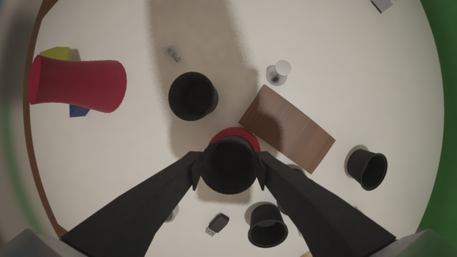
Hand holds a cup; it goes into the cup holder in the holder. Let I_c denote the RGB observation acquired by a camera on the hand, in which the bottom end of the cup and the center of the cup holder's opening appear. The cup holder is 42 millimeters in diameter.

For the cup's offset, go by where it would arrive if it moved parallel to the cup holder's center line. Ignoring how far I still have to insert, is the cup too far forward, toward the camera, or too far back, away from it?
It's too far forward.
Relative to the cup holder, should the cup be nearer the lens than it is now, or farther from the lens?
Farther
